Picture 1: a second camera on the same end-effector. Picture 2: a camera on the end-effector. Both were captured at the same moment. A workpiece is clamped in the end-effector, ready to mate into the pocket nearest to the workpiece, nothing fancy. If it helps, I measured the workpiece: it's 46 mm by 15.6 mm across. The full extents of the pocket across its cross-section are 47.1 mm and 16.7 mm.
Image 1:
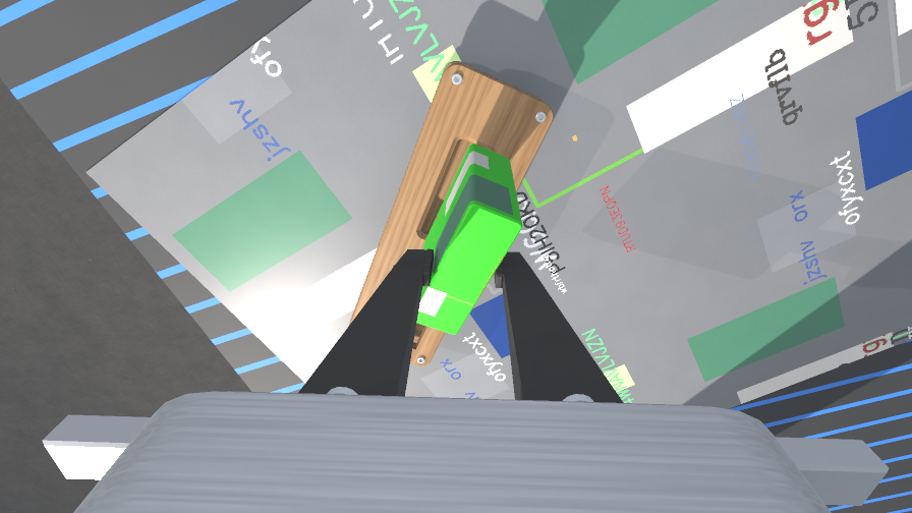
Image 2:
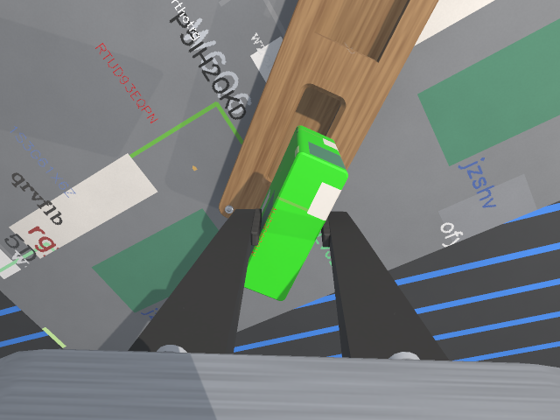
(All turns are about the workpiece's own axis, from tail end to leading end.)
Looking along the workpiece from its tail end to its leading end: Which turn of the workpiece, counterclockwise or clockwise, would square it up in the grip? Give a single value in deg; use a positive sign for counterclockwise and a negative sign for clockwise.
23
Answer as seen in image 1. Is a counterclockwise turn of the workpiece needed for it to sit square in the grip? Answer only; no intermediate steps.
yes
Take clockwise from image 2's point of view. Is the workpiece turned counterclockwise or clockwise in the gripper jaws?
clockwise
